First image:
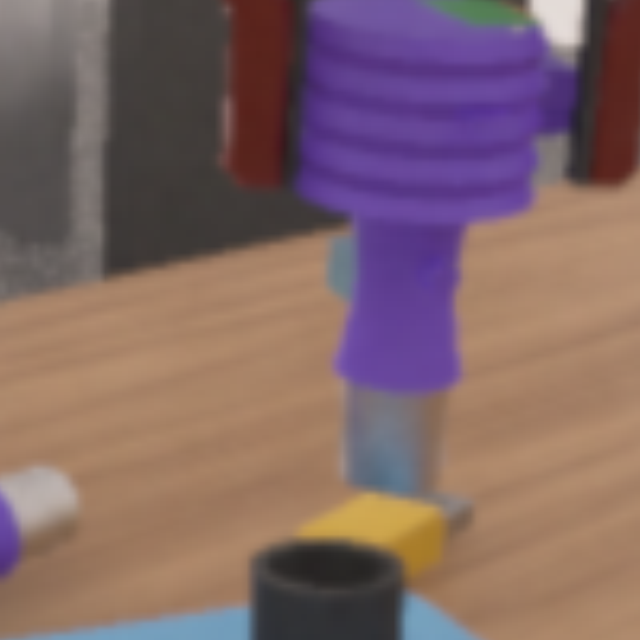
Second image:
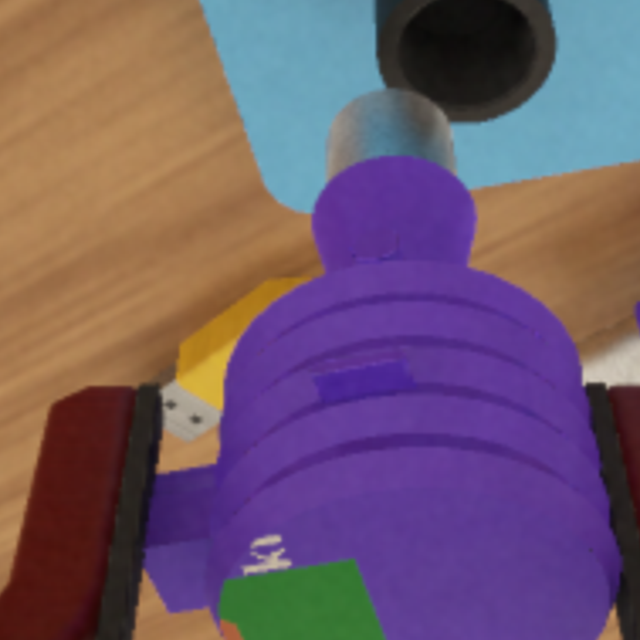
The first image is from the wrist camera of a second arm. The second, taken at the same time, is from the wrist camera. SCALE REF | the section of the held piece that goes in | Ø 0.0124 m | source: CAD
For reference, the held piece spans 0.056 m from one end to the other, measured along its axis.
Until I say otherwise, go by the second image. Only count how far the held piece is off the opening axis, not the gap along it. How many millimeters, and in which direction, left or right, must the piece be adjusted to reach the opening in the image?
8.4 mm, right
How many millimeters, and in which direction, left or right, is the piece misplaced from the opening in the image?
8.4 mm, left
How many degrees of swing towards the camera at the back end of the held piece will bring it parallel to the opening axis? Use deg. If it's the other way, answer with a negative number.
-4.6
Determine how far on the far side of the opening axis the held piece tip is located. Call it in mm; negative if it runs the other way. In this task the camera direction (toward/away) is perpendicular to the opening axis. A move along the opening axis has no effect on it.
2.7
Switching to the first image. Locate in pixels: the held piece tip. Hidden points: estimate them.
[389, 476]
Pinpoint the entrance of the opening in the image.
[328, 564]
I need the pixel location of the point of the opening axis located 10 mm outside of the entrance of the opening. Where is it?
[331, 484]
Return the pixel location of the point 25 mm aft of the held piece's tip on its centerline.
[405, 275]
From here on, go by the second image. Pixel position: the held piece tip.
[389, 139]
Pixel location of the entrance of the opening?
[466, 53]
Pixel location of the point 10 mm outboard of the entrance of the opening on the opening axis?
[474, 113]
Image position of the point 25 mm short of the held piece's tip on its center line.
[398, 307]
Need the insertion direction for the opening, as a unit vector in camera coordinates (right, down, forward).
[-0.03, -0.69, 0.72]
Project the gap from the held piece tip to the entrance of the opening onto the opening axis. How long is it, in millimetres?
9.4 mm
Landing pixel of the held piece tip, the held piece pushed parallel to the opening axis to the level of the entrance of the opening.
[387, 82]
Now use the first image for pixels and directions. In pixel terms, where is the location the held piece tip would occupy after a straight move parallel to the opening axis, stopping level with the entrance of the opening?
[386, 550]
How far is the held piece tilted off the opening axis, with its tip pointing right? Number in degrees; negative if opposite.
-1.4
